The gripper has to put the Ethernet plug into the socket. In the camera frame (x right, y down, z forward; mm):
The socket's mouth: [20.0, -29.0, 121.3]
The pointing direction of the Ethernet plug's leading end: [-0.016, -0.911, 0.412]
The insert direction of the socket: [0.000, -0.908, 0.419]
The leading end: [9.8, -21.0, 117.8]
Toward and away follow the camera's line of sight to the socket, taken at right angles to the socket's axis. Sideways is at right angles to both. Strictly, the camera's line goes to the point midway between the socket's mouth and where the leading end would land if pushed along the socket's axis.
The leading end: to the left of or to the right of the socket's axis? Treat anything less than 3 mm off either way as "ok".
Left
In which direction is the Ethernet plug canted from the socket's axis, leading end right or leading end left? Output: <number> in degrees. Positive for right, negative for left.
-1
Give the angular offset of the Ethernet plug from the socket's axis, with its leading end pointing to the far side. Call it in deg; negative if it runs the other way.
-1
